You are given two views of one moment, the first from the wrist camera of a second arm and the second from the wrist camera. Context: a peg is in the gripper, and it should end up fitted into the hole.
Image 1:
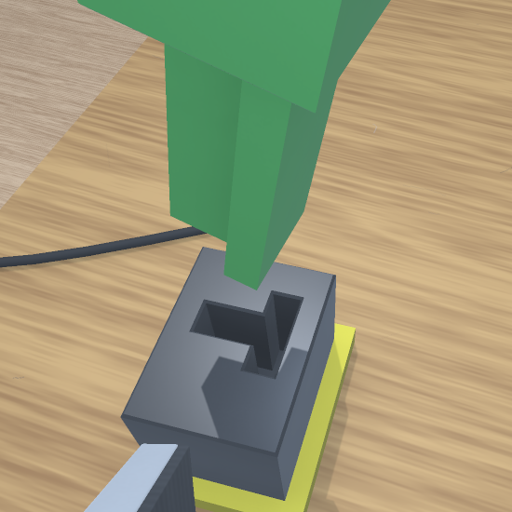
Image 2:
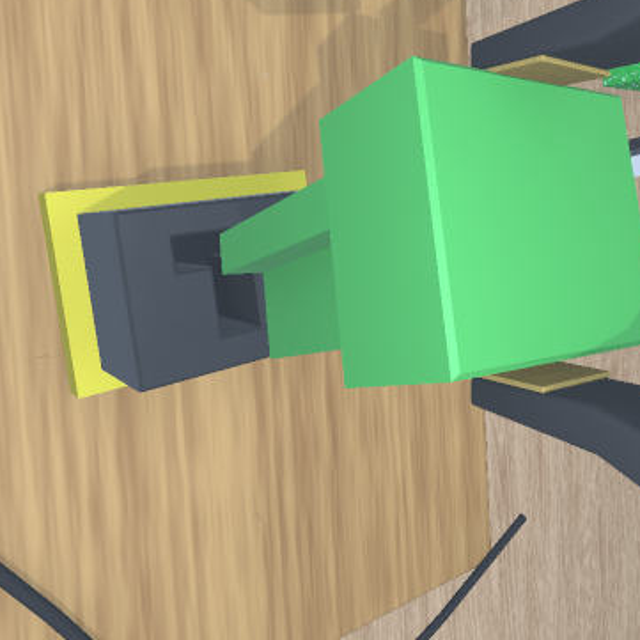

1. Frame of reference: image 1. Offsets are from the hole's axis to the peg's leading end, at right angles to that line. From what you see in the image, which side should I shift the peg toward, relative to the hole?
The left

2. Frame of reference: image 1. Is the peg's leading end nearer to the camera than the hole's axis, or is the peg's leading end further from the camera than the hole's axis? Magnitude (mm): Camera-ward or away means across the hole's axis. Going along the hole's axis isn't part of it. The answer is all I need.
4 mm further

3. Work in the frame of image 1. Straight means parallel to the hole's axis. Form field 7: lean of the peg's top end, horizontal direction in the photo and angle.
Right, 10°

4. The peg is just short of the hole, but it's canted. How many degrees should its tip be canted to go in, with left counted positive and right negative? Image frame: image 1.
-10°

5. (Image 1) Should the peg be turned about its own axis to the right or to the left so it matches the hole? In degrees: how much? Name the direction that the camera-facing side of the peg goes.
8° right

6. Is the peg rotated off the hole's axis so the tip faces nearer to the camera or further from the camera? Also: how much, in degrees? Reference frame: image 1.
6° further

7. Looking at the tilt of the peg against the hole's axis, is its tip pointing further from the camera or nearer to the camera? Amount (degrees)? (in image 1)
6° further
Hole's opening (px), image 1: [243, 325]
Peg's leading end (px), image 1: [230, 227]
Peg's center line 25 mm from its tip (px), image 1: [236, 172]
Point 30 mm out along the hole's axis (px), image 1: [233, 277]
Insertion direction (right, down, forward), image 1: [-0.01, 0.53, 0.85]
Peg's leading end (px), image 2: [286, 294]
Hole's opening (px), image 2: [235, 281]
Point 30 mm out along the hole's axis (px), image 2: [273, 286]
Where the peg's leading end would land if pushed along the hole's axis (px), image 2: [221, 283]
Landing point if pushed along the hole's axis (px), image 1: [247, 315]

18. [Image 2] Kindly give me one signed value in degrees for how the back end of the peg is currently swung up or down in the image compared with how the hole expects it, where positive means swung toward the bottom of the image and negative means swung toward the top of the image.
-11°

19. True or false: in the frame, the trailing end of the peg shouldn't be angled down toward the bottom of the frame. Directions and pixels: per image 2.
False
